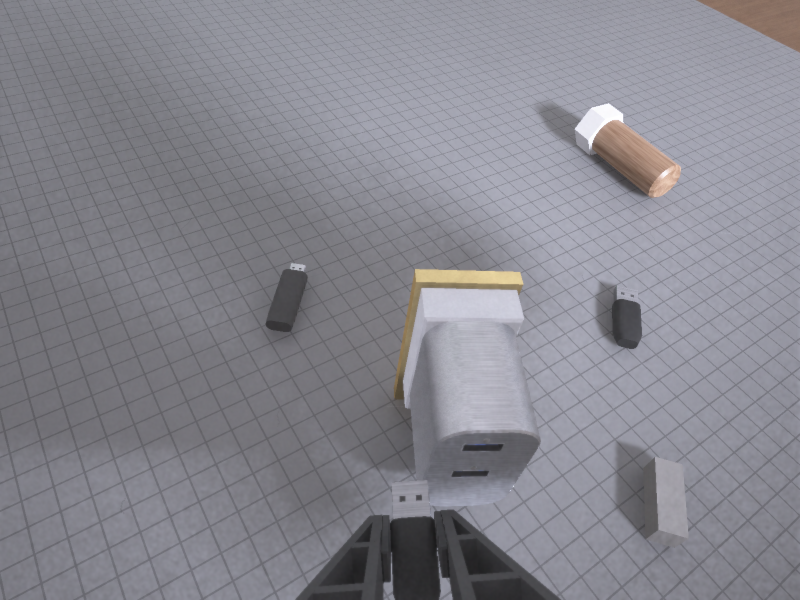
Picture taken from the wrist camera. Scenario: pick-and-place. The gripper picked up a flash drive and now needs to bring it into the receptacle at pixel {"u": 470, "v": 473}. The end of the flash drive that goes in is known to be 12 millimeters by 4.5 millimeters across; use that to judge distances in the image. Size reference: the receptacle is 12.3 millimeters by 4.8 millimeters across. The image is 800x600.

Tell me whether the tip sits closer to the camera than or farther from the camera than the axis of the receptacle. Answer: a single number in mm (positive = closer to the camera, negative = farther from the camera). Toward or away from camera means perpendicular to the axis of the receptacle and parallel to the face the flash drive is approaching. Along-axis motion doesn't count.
+2.3

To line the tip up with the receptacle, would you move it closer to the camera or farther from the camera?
farther

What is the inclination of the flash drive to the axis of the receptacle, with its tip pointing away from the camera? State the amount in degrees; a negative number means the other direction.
-5

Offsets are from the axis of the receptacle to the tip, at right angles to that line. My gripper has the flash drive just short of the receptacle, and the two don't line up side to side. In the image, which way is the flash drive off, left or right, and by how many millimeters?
Left, 20.3 mm

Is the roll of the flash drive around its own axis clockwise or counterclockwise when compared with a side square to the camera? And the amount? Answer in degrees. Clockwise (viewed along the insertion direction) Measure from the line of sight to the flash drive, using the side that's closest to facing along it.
0°

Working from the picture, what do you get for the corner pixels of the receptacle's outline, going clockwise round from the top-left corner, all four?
[453, 471], [489, 470], [486, 476], [450, 476]

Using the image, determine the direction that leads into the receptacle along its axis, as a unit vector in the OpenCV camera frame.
[-0.06, -0.76, 0.64]

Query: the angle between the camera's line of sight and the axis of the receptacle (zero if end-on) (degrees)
68

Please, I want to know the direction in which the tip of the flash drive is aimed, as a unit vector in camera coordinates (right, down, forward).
[-0.06, -0.82, 0.57]

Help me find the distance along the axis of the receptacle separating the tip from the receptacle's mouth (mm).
2.0

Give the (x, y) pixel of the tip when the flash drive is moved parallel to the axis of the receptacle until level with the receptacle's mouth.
[409, 476]

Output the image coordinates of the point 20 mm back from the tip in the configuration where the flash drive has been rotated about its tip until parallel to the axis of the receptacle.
[414, 545]

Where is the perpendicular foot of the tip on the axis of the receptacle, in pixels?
[471, 479]
